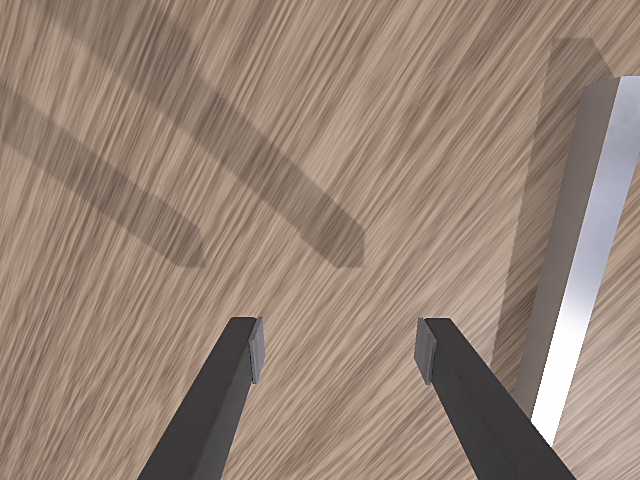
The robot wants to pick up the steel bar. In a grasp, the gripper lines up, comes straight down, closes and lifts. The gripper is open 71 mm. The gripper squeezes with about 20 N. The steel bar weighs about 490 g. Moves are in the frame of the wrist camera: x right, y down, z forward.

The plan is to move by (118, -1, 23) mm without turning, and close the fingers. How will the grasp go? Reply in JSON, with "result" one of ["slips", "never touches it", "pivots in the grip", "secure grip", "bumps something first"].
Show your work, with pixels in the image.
Open fingertips: (484, 320) and (614, 321)
Their height above the table: 7 mm
Way in: clear.
The fingers overlap it by 10 mm from their tips.
Width at the pads: 15 mm
Once gripped, the pads press on it head-on.
Weight: about 490 g
Center of mass: (558, 318), 2 mm horizontally from the middle of where it's gripped
The pads can hold that.
Answer: {"result": "secure grip"}

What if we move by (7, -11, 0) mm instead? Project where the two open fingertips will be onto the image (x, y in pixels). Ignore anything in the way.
(279, 313) and (431, 314)

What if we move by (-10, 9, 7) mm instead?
(245, 349) and (389, 350)
